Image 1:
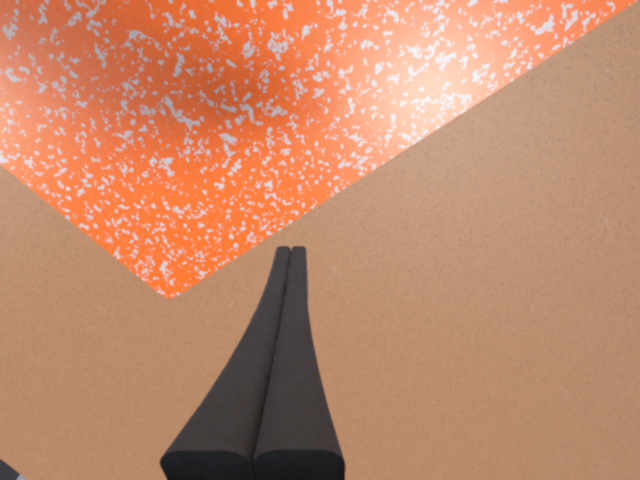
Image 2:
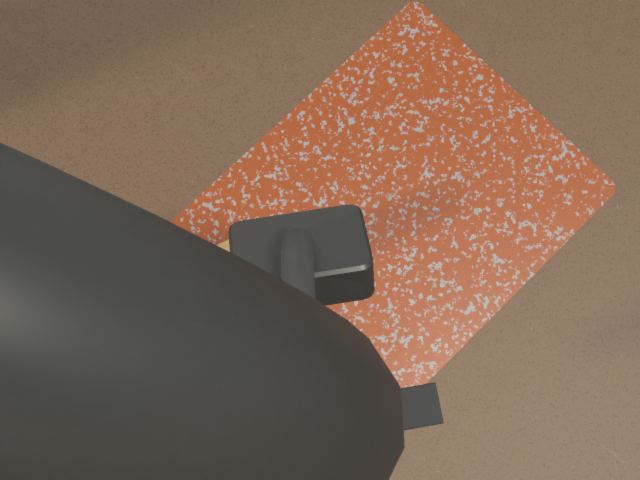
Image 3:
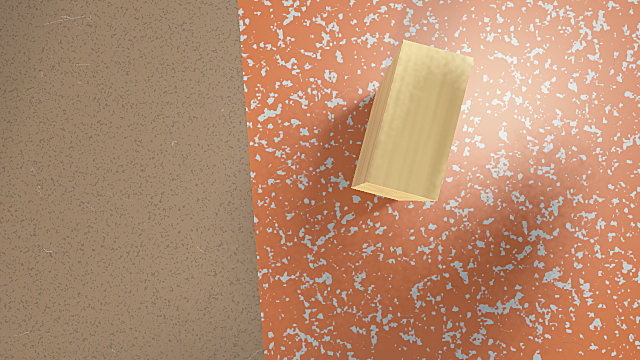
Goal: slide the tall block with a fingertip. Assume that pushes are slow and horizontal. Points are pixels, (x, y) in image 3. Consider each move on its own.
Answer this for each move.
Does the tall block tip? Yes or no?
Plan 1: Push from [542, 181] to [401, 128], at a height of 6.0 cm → Yes
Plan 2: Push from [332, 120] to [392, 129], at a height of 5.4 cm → Yes
